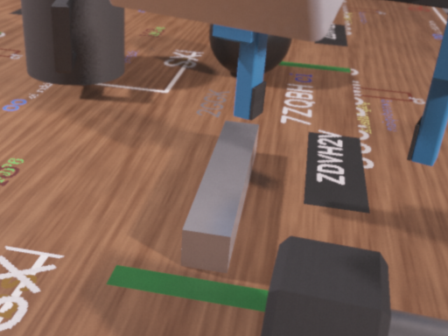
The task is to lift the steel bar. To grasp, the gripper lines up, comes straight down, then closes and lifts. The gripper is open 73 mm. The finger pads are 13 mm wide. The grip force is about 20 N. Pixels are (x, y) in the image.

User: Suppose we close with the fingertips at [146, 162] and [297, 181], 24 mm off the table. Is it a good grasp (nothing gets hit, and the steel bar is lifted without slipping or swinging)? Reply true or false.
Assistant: false
